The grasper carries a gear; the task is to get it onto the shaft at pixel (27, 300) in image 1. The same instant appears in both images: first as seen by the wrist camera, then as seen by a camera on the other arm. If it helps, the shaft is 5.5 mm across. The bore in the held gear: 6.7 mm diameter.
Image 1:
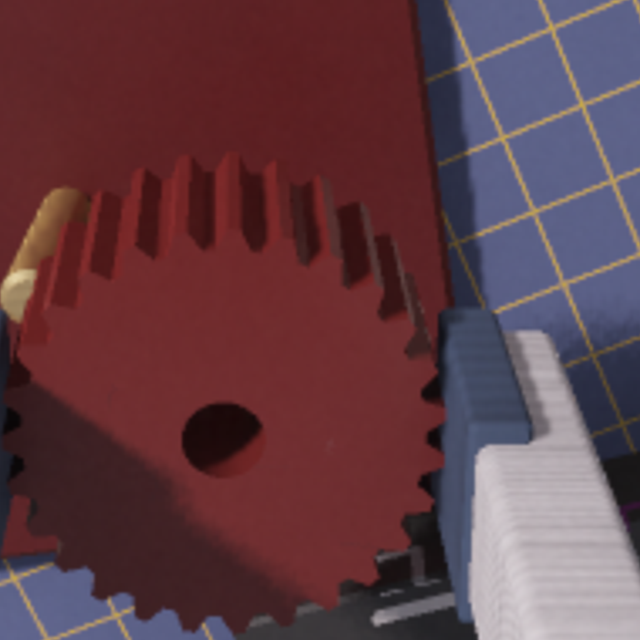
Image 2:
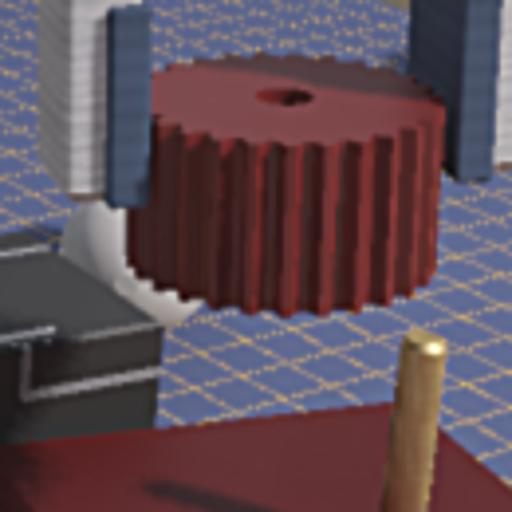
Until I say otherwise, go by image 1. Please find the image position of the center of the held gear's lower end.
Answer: (223, 344)
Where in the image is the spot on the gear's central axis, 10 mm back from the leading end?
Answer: (223, 390)
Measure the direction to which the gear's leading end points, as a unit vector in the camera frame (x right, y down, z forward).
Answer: [0.00, -0.38, 0.93]
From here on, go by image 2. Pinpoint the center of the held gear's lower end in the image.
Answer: (279, 260)
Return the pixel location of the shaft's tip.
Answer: (424, 337)
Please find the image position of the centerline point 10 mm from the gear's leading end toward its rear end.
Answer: (282, 177)
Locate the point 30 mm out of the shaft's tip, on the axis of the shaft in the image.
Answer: (455, 94)
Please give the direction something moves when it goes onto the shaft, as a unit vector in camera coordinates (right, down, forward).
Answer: [-0.06, 0.95, 0.31]
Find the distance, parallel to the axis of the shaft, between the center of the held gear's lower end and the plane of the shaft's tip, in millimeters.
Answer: 10 mm
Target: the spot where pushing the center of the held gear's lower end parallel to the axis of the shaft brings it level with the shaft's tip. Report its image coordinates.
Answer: (270, 341)
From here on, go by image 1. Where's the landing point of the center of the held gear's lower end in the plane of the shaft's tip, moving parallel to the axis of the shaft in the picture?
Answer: (230, 305)
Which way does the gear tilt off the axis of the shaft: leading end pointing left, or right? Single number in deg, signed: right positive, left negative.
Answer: -4
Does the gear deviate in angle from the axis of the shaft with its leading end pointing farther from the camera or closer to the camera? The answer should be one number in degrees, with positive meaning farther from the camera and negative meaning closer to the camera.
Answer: -1
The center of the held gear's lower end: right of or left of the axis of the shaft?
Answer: Right
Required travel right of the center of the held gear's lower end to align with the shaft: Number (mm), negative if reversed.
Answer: -18
